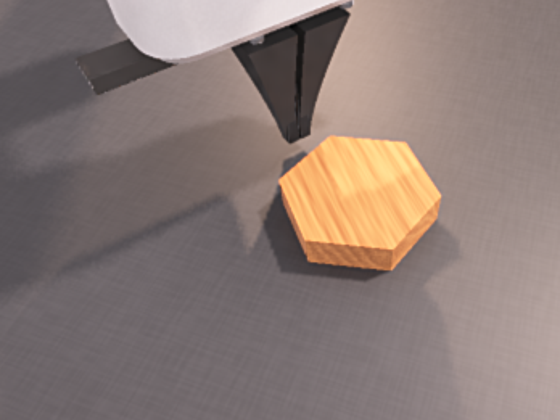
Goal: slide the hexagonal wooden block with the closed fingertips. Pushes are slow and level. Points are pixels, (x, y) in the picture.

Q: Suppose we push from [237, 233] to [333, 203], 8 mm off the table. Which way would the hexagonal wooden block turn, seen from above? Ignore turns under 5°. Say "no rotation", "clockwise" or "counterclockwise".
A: no rotation
